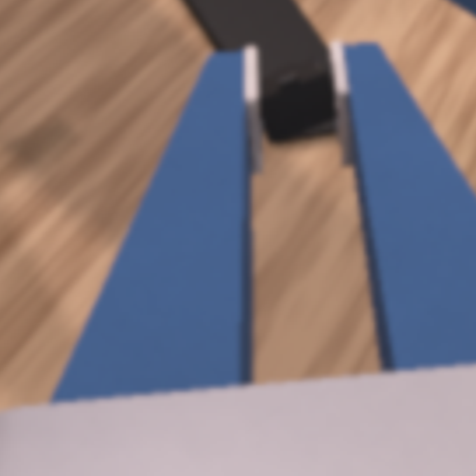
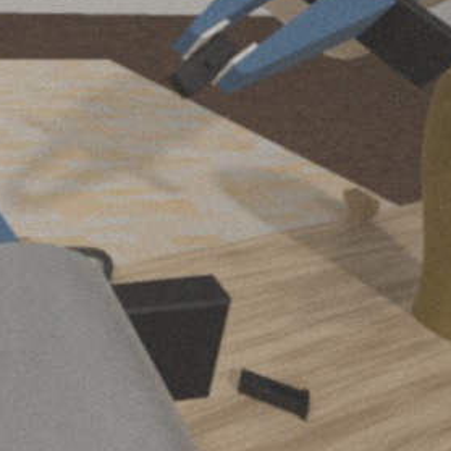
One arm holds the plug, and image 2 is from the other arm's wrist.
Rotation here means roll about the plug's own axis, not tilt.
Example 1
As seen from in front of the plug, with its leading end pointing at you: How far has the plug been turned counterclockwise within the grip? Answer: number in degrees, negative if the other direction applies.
-18

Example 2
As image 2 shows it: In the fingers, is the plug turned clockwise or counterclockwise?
clockwise

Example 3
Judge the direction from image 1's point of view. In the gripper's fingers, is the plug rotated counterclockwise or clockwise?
counterclockwise

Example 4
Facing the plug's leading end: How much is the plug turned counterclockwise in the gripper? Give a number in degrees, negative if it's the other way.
-18
